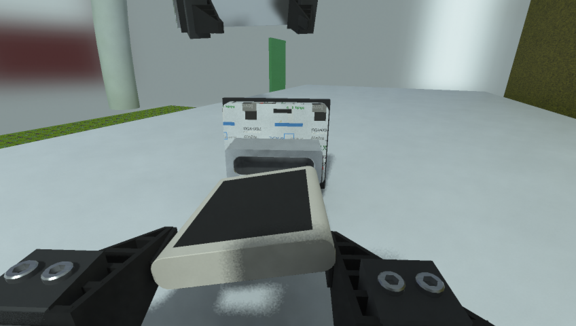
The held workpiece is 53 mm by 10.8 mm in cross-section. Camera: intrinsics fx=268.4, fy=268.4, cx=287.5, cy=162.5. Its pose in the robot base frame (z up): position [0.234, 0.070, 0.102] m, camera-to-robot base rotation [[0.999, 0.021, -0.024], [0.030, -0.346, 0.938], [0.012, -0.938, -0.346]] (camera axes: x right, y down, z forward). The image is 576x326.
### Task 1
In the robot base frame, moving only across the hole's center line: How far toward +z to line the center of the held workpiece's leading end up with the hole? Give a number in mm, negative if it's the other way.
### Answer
-8.4
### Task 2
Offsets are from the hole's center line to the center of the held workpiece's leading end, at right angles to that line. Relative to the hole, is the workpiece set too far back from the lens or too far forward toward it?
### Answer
Too far forward toward the lens, 8.2 mm.
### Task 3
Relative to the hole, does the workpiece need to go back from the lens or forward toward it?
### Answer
Back from the lens, 8.2 mm.
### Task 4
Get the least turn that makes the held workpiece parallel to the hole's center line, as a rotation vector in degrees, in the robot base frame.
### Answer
[4, 0, 0]
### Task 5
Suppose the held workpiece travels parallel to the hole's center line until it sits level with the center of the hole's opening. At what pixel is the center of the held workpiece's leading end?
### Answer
(273, 155)
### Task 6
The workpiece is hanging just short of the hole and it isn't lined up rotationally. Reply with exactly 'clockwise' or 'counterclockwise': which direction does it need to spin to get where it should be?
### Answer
clockwise
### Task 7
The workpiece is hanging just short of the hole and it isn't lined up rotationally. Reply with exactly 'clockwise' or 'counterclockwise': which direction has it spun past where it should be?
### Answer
counterclockwise
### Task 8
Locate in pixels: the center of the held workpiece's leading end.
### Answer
(267, 181)
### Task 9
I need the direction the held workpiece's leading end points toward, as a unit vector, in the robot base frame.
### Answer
[0.00, 1.00, -0.07]
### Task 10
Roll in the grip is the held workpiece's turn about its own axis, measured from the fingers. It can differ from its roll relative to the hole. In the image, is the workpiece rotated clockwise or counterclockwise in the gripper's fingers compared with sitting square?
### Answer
counterclockwise
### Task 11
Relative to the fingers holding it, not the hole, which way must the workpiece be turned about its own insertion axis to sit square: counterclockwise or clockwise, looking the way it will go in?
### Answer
Clockwise
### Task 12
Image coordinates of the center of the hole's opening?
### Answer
(273, 166)
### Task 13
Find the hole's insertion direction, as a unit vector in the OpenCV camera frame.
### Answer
[0.03, -0.35, 0.94]
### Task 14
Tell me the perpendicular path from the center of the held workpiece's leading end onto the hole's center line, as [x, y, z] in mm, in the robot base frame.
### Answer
[-0.1, 0.0, -8.4]
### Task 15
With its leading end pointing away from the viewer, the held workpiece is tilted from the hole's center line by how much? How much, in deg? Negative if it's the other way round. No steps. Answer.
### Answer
+4.2
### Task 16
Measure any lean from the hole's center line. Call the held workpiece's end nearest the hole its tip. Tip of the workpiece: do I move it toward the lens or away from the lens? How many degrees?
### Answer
Toward the lens, 4.2°
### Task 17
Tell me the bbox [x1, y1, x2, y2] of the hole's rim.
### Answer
[233, 156, 314, 176]
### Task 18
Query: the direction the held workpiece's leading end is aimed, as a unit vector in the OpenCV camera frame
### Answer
[0.03, -0.27, 0.96]
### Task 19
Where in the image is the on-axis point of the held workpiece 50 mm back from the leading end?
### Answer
(252, 230)
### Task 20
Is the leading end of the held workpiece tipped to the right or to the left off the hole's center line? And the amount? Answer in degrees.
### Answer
right, 0.9 degrees
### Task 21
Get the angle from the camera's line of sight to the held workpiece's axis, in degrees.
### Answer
20.8 degrees
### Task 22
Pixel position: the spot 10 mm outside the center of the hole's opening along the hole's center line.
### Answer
(272, 172)
